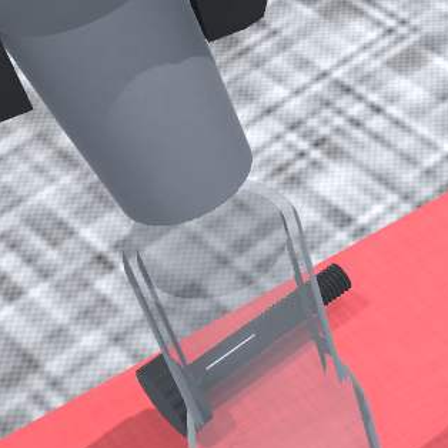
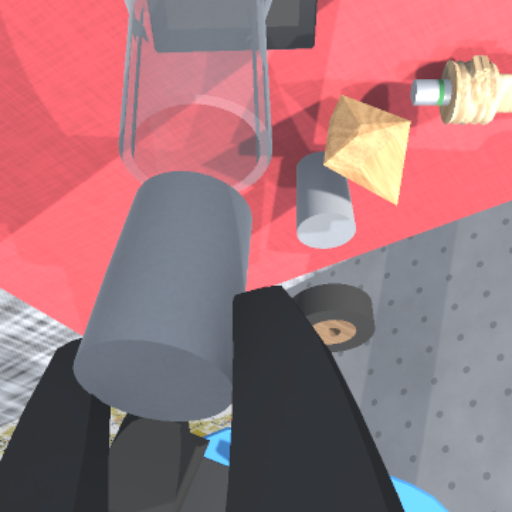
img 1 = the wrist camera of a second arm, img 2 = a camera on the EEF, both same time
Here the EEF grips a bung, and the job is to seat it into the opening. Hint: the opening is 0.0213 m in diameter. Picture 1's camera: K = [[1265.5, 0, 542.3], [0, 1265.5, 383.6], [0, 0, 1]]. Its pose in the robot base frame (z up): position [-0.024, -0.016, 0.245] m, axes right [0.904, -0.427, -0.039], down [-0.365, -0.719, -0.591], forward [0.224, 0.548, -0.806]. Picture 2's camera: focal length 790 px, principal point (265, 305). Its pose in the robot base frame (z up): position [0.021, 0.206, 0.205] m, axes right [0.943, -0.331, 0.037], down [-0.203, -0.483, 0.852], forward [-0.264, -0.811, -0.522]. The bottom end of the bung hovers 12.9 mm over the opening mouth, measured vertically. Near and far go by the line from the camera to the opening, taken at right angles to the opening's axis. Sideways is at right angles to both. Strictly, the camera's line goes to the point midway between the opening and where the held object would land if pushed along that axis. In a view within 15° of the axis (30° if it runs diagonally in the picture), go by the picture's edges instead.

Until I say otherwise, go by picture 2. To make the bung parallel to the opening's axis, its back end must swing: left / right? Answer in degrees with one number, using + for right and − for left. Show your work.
Leading end at (193, 213)
30 mm back along its center line: (154, 379)
If it were straight, that would be at (190, 387)
The difference has a component of 35.9 px left
At about 7.43 px/mm, that's 35.9 / 7.43 = 4.8 mm
Its back end leans asin(4.8 / 30) = 9° that way, so its leading end points right
Answer: +9
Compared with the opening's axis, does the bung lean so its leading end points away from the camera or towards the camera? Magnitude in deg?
Away, 3 degrees
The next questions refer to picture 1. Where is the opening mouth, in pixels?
(212, 241)
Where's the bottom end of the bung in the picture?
(185, 176)
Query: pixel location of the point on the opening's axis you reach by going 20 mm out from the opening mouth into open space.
(173, 135)
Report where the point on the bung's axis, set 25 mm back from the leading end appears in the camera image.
(97, 18)
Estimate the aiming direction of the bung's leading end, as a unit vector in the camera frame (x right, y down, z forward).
[0.20, 0.61, 0.76]
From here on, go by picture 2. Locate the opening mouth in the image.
(196, 151)
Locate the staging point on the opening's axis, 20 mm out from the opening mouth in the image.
(194, 250)
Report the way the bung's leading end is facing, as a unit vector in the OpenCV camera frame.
[0.12, -0.81, 0.57]
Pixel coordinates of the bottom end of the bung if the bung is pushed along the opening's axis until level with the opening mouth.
(194, 151)
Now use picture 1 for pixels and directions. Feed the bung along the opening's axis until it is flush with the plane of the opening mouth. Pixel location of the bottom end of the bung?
(209, 242)
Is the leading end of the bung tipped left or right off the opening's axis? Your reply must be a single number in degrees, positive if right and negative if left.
+8
